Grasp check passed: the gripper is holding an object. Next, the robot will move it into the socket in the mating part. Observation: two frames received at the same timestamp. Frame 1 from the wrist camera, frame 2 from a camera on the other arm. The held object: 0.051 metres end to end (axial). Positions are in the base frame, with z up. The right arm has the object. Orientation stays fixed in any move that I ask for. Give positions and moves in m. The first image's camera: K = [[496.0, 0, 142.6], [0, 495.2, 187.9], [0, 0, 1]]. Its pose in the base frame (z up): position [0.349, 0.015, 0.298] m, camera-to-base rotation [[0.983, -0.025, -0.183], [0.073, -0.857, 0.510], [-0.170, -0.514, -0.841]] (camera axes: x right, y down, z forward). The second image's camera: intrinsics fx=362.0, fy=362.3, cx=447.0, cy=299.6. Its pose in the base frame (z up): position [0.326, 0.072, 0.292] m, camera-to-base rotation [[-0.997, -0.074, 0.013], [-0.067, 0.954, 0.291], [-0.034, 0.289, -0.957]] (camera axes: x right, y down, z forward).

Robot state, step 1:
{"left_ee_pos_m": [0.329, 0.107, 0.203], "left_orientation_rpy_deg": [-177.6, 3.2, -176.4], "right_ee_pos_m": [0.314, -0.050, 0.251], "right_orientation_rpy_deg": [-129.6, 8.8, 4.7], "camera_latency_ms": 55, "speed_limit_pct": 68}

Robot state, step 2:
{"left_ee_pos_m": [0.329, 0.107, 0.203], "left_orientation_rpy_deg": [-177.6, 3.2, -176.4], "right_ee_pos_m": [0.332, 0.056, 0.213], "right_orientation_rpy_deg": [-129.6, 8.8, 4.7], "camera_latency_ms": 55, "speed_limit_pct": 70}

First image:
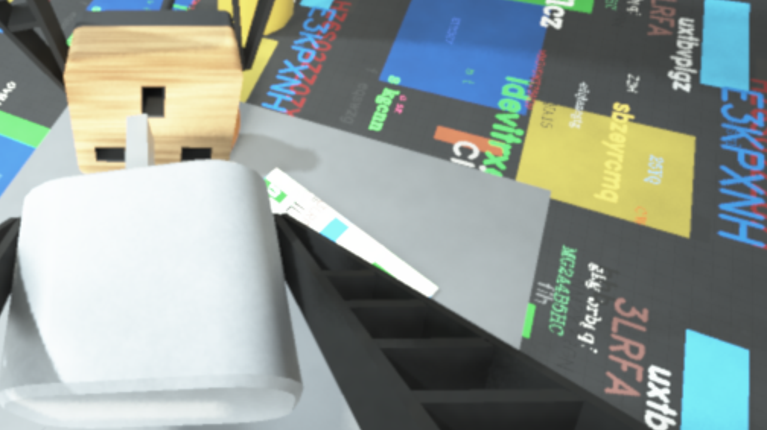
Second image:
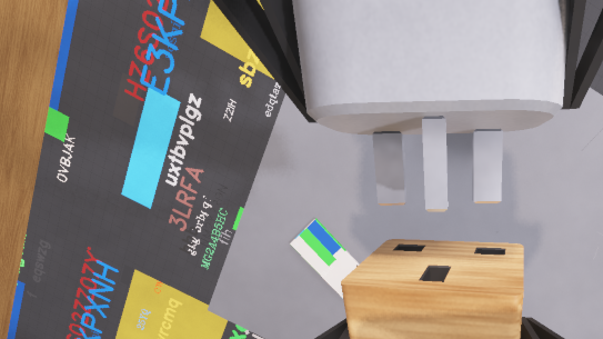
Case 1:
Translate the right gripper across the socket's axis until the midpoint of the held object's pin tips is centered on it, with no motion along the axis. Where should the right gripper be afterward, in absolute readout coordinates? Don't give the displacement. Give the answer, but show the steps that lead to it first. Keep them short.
Now at [0.332, 0.056, 0.213]
Move by [0.000, -0.001, -0.007]
x: 0.332 + 0.000 = 0.332
y: 0.056 - 0.001 = 0.055
z: 0.213 - 0.007 = 0.206
Answer: [0.332, 0.055, 0.206]
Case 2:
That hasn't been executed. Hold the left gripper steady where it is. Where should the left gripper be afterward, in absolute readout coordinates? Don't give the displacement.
[0.329, 0.107, 0.203]
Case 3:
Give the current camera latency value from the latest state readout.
55 ms
